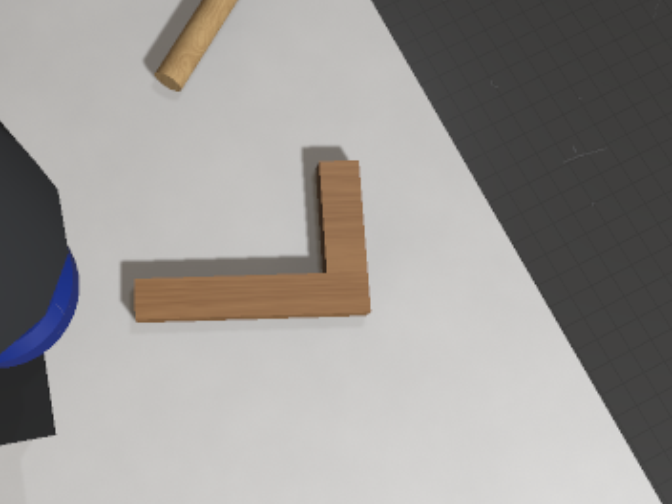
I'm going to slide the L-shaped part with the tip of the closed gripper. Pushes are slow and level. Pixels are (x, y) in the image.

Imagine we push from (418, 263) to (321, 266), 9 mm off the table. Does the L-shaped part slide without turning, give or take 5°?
Yes.
